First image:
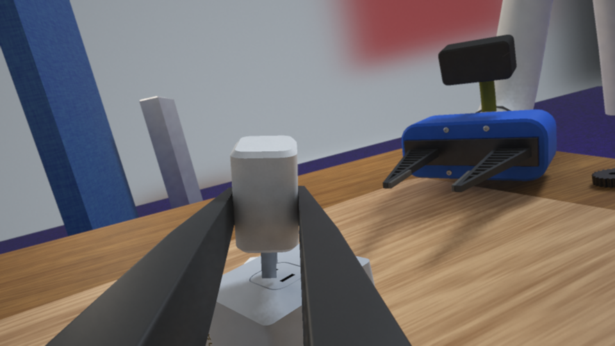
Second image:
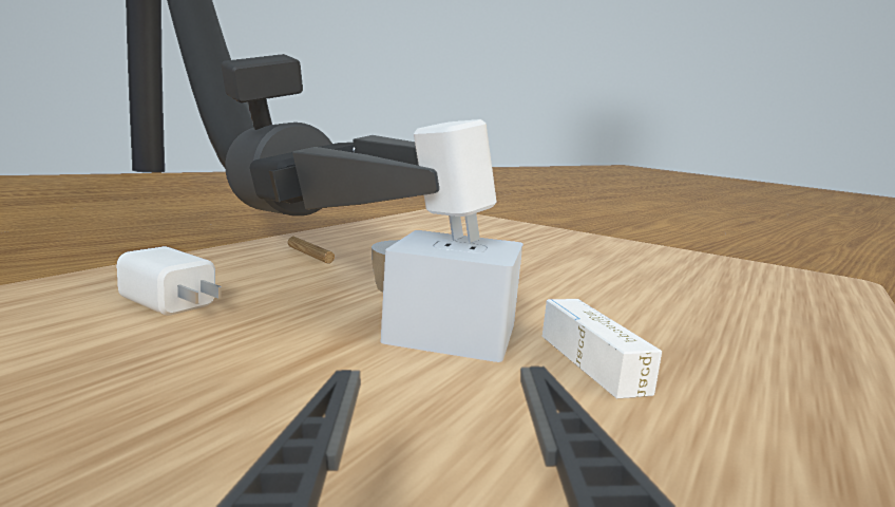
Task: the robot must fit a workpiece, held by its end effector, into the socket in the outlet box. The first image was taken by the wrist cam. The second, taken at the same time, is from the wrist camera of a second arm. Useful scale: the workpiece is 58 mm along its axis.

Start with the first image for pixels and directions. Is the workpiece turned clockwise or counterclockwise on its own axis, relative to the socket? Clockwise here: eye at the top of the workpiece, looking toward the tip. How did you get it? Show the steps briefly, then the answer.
Across its tip, its midline runs from (262, 270) to (277, 270)
Matched to the socket, that would run from (264, 272) to (275, 267)
So it's rolled about 39° clockwise
Final answer: Clockwise
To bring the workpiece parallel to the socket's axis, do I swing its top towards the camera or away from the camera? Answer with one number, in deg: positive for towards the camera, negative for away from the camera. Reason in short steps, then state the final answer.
If it were straight, the workpiece would be seen about 68° from end-on
It's seen about 60° from end-on
Its top leans 68 - 60 = 8° towards the camera, so its tip points away from the camera
Final answer: -8
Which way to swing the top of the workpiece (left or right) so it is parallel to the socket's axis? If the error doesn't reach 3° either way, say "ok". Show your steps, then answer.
Tip at (270, 270)
50 mm back along its center line: (265, 161)
If it were straight, that would be at (241, 162)
The difference has a component of 23.3 px right
At about 2.42 px/mm, that's 23.3 / 2.42 = 9.6 mm
Its top leans asin(9.6 / 50) = 11° that way, so its tip points left
Final answer: Left
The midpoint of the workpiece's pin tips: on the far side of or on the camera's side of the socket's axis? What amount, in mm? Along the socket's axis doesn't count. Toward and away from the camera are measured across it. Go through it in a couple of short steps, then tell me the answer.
The first image: tip at (270, 270), socket at (278, 274)
The second image: tip at (466, 240), socket at (460, 246)
Let g be the gap along the axis, d the offset away from the first image's camera, and s the offset to the right in the first image
s ≈ -3.3 mm
In the first image it looks 3.0 mm out along the axis: 0.92 g + 0.39 d = 3.0
In the second image it looks 2.6 mm across the axis (right is positive): 0.77 d - 0.64 s = 2.6
Solving: g = 3.0 mm, d = 0.6 mm
Final answer: 0.6 mm to the far side
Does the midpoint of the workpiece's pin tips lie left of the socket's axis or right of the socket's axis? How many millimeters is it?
3.3 mm left
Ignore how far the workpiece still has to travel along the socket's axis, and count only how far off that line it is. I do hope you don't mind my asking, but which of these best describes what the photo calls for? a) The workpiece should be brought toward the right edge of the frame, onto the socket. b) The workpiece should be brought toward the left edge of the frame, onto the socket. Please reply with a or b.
a
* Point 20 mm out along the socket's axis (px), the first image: (268, 233)
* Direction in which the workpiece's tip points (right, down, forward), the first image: [0.01, 0.96, 0.29]
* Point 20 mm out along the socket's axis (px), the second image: (463, 207)
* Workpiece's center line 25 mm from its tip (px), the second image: (458, 191)
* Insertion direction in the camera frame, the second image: [-0.08, 0.97, 0.23]
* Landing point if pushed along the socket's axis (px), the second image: (465, 246)
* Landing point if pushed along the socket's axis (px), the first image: (271, 276)
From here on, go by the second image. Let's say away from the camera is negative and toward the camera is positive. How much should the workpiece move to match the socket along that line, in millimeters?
+2.0 mm
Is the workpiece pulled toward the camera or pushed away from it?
pushed
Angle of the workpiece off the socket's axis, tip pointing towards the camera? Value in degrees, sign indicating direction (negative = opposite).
-4
